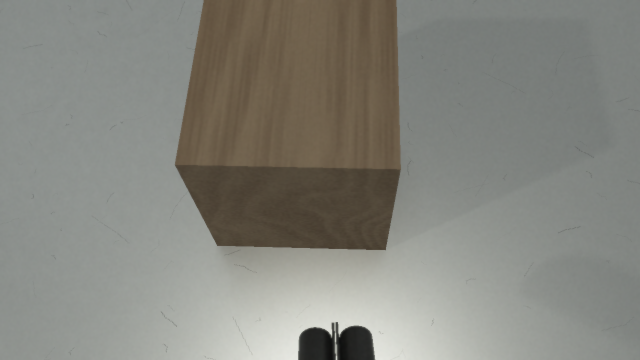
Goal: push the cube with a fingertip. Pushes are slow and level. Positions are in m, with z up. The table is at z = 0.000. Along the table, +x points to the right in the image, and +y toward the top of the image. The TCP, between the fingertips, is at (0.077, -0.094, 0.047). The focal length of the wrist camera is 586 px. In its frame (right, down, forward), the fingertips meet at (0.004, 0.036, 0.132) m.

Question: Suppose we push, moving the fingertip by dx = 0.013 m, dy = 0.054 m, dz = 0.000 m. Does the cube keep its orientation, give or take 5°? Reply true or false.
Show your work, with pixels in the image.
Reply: The push goes from (335, 341) to (382, 136).
In the image, it goes mostly up.
The center of mass is at (300, 131). Projected to the push's height, it's at (295, 94).
The push's line passes right of the center of mass.
Pushing up, right of the center of mass, turns it counterclockwise.
Answer: false

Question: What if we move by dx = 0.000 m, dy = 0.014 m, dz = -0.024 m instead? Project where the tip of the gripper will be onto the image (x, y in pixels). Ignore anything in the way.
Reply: (335, 306)

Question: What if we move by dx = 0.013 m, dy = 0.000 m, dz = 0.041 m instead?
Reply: (414, 285)

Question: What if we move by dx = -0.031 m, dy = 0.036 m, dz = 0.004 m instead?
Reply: (208, 191)

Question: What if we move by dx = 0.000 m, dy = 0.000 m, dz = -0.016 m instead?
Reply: (336, 355)

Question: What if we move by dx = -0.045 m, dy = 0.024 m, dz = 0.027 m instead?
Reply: (114, 194)
